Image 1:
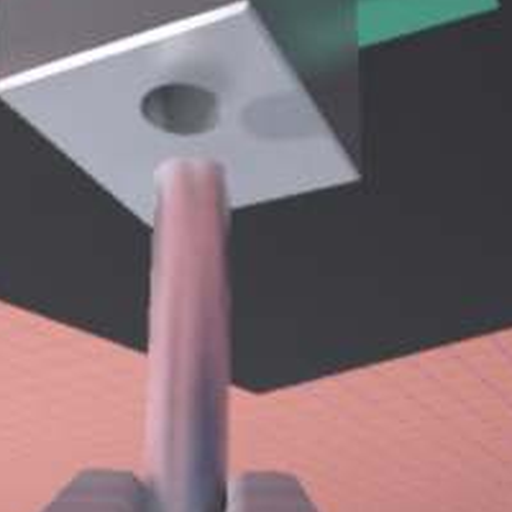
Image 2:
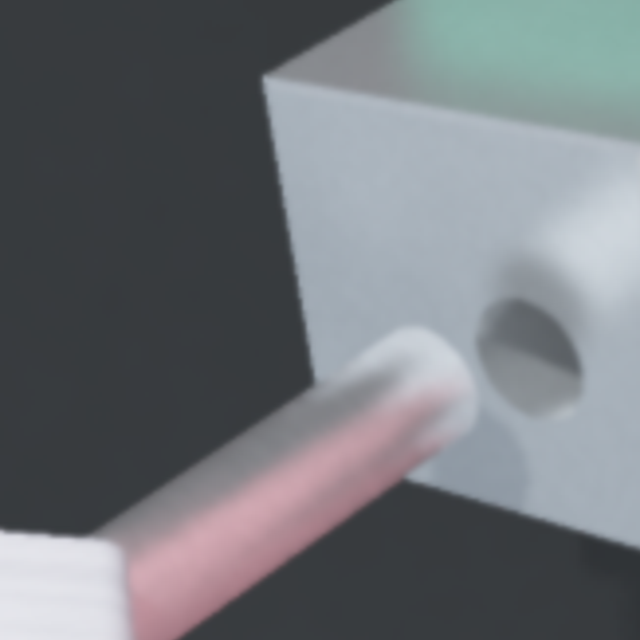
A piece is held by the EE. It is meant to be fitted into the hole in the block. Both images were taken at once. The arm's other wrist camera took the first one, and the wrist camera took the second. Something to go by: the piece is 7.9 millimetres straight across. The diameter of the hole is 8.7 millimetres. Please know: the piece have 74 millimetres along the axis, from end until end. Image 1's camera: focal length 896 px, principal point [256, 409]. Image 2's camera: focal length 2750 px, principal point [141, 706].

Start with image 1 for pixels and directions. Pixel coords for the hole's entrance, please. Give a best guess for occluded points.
[182, 110]

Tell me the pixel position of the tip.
[193, 177]

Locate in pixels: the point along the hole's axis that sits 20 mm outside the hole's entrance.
[174, 288]

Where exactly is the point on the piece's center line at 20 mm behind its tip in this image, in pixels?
[189, 357]

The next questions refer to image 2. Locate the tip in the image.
[429, 383]

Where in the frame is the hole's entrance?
[528, 360]

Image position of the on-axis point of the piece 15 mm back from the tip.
[269, 493]

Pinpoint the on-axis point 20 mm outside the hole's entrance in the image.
[323, 505]

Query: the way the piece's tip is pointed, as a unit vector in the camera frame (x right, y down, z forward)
[0.70, -0.51, 0.50]

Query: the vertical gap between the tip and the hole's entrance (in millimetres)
5.8

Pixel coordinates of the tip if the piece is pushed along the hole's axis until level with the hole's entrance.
[486, 344]

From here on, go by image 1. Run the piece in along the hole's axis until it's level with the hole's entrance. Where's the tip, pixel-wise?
[194, 129]

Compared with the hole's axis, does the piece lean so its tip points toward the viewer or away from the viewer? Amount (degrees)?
1° toward

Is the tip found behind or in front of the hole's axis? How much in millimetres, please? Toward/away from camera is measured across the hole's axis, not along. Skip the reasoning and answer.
3.2 mm behind

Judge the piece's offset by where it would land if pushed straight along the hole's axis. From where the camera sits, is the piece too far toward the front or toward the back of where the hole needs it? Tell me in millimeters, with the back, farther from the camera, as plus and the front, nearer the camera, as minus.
+3.2 mm

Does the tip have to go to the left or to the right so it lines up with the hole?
left

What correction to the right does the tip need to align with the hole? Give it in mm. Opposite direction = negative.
-1.4

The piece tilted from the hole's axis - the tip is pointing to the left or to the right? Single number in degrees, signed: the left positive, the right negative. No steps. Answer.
1
